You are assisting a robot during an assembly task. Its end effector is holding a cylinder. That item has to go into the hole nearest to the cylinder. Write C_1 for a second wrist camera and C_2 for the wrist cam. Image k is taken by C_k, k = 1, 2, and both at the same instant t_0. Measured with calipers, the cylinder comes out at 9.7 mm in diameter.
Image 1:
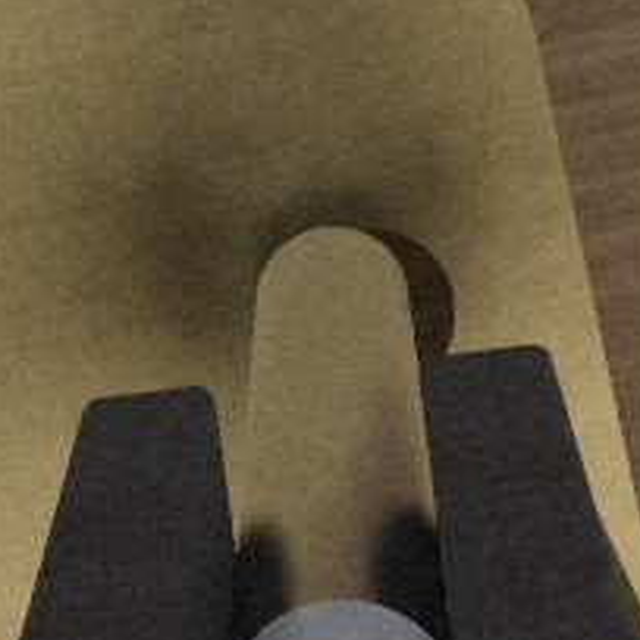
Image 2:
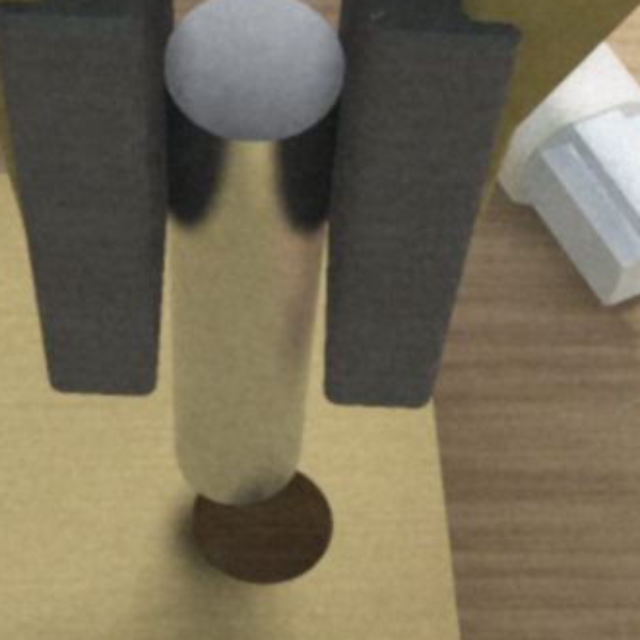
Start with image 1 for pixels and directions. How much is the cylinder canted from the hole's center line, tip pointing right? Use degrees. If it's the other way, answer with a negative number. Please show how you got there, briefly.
Tip at (332, 300)
30 mm back along its center line: (337, 509)
If it were straight, that would be at (351, 433)
The difference has a component of 13.7 px left
At about 20.3 px/mm, that's 13.7 / 20.3 = 0.7 mm
Its tail end leans asin(0.7 / 30) = 1° that way, so its tip points right
=> 1
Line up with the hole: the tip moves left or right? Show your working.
Tip at (332, 300), hole at (371, 313)
Gap along the axis ≈ 6.7 mm
Pushed straight in, it lands at (329, 279)
Its miss has a component of 41.4 px left
Scale that way ≈ 15.05 px/mm
Offset = 41.4 / 15.05 = 2.8 mm
=> Right
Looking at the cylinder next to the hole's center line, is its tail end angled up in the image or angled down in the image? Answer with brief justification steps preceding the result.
Tip at (332, 300)
30 mm back along its center line: (337, 509)
If it were straight, that would be at (351, 433)
The difference has a component of 77.5 px down in the image
At about 20.36 px/mm, that's 77.5 / 20.36 = 3.8 mm
Its tail end leans asin(3.8 / 30) = 7° that way, so its tip points up in the image
=> Down
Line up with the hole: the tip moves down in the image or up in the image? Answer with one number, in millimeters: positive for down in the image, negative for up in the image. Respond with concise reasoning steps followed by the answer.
Tip at (332, 300), hole at (371, 313)
Gap along the axis ≈ 6.7 mm
Pushed straight in, it lands at (329, 279)
Its miss has a component of 34.8 px up in the image
Scale that way ≈ 15.09 px/mm
Offset = 34.8 / 15.09 = 2.3 mm
=> 2.3
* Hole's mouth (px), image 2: (262, 521)
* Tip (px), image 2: (237, 446)
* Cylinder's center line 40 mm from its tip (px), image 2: (250, 155)
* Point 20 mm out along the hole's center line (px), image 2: (283, 380)
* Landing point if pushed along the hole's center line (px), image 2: (232, 490)
